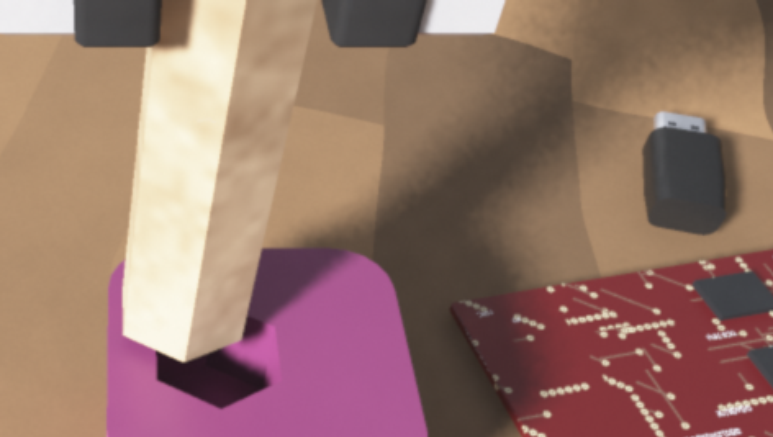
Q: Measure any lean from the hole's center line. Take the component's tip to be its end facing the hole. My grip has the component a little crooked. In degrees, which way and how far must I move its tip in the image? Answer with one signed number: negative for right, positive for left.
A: -3°
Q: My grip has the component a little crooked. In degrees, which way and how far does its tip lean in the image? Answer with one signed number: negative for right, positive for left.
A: 3°
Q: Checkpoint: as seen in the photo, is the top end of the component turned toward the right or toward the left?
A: right
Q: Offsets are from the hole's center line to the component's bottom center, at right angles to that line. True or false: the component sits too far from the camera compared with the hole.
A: True
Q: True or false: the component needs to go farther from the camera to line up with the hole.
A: False
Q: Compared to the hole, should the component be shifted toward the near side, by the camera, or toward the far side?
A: Toward the near side, 4.7 mm.
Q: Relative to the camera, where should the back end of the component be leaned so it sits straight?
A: Toward the camera
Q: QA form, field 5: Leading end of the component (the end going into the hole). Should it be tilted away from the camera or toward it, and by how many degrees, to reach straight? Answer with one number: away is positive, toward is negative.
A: 5°
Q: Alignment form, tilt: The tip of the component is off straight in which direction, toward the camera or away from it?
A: The tip is off straight by 5° toward the camera.
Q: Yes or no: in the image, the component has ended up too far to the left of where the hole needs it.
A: Yes
